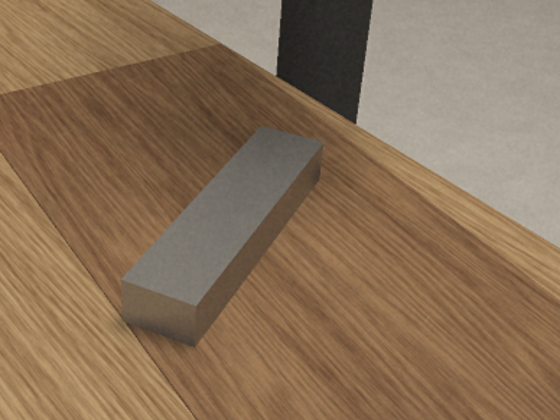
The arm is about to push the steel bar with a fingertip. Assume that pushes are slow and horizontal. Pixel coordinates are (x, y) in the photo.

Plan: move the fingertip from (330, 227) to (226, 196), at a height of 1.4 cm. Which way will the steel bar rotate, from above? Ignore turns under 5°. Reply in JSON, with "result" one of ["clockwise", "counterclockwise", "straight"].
{"result": "counterclockwise"}
